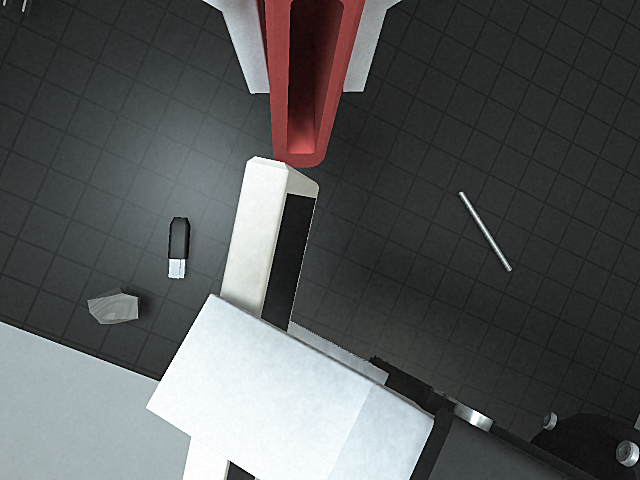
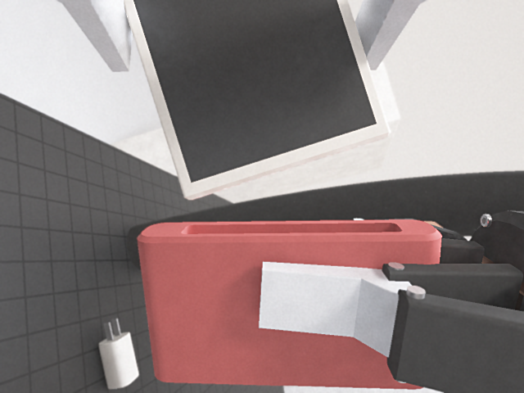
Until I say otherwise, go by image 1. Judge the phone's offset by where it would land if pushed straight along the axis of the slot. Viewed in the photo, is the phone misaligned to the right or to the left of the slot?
Left
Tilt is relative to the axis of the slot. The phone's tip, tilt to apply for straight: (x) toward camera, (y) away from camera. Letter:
y
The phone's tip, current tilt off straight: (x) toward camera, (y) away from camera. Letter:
x
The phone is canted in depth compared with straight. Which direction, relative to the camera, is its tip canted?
Toward the camera
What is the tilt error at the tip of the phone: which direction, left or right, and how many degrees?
Right, 13°
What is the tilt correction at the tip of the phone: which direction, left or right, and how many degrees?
Left, 13°
